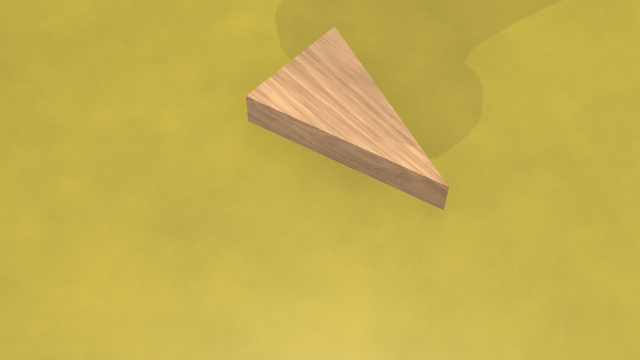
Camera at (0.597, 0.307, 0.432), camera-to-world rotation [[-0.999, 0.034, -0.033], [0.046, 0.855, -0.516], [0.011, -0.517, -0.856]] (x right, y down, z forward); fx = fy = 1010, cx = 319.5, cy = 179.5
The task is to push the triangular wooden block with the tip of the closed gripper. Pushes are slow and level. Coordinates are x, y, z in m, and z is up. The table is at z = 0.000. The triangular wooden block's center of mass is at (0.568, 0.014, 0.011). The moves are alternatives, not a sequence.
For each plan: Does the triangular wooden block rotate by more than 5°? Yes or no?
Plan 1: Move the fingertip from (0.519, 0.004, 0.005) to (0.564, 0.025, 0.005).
Yes
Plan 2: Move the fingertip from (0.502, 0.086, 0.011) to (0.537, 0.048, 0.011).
No
